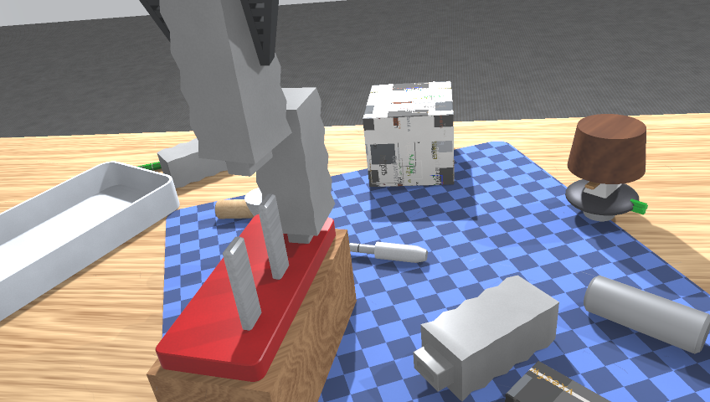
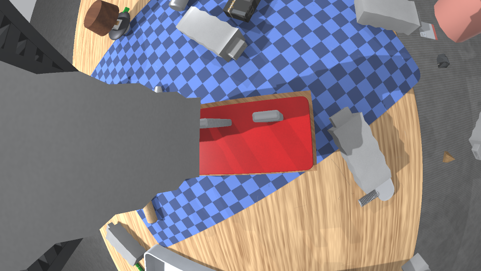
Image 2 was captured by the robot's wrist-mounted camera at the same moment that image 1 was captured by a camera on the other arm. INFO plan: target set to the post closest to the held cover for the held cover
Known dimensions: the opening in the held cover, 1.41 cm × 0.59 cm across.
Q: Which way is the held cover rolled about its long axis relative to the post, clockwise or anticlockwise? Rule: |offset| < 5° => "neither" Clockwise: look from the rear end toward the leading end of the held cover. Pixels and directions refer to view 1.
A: clockwise

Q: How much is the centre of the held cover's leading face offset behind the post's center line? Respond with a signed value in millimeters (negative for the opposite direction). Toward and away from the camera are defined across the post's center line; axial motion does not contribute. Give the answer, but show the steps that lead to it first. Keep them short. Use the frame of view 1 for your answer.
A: View 1: leading end at (251, 165), post at (266, 199)
View 2: leading end at (177, 133), post at (195, 124)
Let g be the gap along the axis, d the offset away from view 1's camera, and s the offset to the right in view 1
s ≈ -3.6 mm
In view 1 it looks 16.7 mm out along the axis: 0.88 g + 0.48 d = 16.7
In view 2 it looks 4.1 mm across the axis (down is positive): 0.55 d - 0.84 s = 4.1
Solving: g = 17.9 mm, d = 2.0 mm
Answer: 2.0

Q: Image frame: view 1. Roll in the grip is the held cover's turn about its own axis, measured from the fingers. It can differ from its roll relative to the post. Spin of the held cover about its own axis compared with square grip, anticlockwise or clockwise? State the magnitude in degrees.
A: clockwise, 8°
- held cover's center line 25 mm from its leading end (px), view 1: (240, 114)
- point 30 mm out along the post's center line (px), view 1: (254, 141)
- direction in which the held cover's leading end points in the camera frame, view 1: [0.10, 0.86, 0.50]
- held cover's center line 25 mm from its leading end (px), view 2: (138, 138)
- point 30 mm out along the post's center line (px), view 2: (159, 125)
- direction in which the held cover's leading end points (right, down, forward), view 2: [0.26, -0.07, 0.96]
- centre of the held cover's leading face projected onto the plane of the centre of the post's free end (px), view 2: (196, 131)
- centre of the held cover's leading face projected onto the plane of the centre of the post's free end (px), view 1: (258, 199)

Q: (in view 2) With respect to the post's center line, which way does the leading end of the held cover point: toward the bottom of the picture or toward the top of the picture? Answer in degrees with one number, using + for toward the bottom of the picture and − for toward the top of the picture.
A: 0
